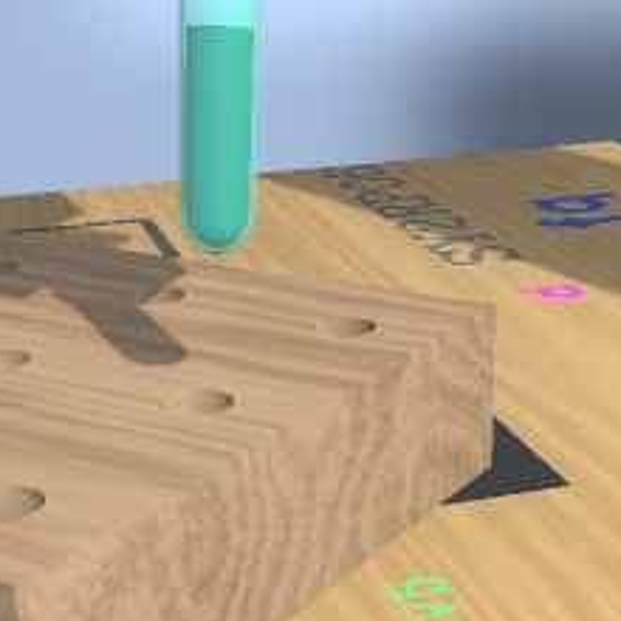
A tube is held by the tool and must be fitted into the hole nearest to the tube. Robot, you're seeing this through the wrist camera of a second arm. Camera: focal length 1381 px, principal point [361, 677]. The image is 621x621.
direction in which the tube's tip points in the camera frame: [-0.07, 0.86, 0.50]
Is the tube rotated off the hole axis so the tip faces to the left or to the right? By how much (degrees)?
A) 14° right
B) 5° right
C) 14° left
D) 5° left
D
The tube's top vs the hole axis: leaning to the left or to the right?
right
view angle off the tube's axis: 77°
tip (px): [216, 253]
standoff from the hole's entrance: 19 mm
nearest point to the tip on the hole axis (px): [181, 249]
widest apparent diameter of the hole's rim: 77 px
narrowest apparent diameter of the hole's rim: 27 px
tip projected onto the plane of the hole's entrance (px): [228, 407]
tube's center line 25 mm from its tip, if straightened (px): [198, 25]
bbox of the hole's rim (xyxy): [157, 389, 234, 416]
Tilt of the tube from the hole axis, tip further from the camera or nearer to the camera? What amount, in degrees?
nearer, 1°
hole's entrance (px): [195, 402]
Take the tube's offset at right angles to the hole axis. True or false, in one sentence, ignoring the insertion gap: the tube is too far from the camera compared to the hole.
False, it is not too far from the camera.
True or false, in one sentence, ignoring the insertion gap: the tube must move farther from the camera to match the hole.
True, it must move farther from the camera.
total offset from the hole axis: 5 mm
